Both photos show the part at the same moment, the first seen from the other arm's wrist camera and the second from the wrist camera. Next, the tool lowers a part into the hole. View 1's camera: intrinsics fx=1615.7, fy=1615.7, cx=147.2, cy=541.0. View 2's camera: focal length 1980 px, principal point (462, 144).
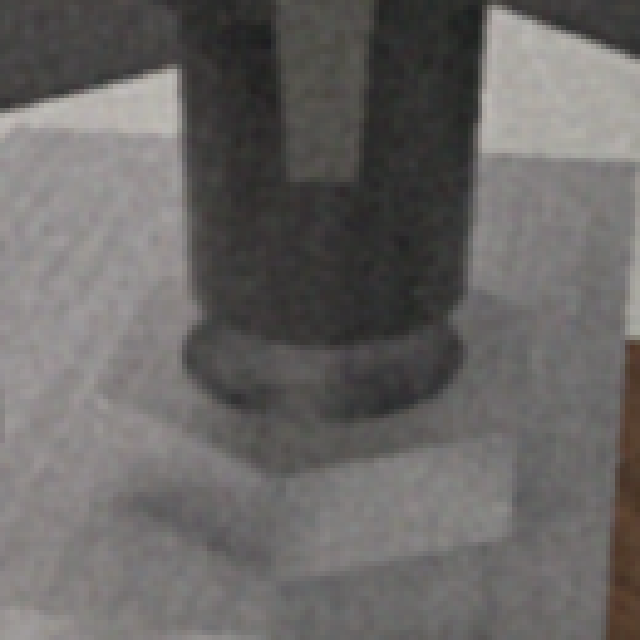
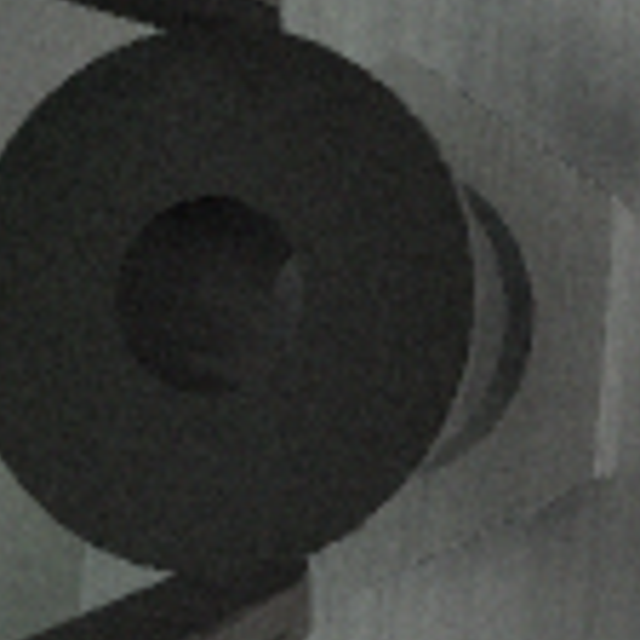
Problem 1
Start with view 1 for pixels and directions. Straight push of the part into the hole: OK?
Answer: Yes. It's lined up and straight, so guide it straight in.
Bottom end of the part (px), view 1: (326, 277)
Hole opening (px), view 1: (321, 349)
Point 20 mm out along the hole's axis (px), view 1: (324, 128)
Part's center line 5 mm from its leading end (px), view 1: (327, 222)
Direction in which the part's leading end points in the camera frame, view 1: [0.05, 0.81, 0.59]
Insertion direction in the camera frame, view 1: [0.05, 0.81, 0.59]
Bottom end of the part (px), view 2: (345, 313)
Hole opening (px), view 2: (375, 317)
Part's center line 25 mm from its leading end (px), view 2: (229, 297)
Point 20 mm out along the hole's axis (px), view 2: (295, 307)
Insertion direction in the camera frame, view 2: [0.22, 0.12, 0.97]
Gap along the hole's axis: 7 mm
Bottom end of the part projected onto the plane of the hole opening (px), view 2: (371, 316)
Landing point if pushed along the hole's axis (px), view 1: (325, 349)
